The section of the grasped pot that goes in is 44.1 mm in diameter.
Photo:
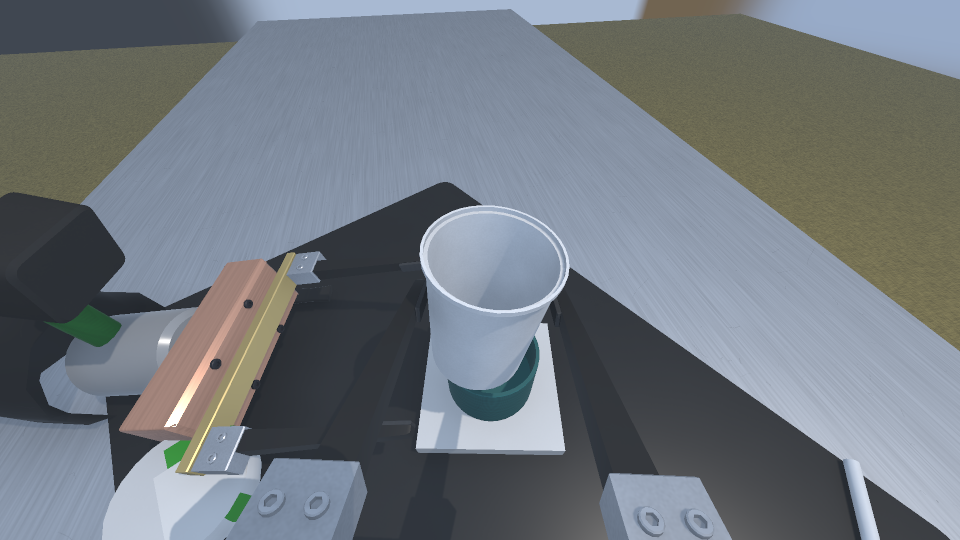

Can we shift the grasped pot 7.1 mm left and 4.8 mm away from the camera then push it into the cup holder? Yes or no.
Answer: No. That move goes the wrong way. Swing the grasped pot's tail end 5.7° left, pivoting on its bottom. Move the grasped pot 7.1 mm right and 4.8 mm away from the camera. Then slide it straight in.

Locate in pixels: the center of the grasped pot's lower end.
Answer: (477,345)

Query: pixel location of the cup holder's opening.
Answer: (491,349)

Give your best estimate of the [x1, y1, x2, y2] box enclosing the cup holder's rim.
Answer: [447, 312, 536, 392]

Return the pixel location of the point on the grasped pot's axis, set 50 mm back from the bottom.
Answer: (490,279)

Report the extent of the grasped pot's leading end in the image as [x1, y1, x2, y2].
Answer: [432, 308, 522, 390]

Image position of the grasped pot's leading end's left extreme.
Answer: (432,342)

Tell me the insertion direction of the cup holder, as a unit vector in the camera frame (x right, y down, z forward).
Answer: [0.00, 0.67, 0.74]

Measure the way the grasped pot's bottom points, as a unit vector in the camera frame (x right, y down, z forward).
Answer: [-0.10, 0.67, 0.74]

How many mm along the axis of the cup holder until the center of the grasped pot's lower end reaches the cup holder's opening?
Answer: 11.9 mm

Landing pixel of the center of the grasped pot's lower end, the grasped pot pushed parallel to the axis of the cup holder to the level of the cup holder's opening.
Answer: (477,357)

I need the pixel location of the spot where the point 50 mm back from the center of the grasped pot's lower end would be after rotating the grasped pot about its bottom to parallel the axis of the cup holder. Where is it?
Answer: (476,279)

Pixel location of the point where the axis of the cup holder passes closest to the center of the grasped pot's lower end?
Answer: (492,337)

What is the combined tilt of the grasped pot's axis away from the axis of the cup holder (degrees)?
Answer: 5.7°
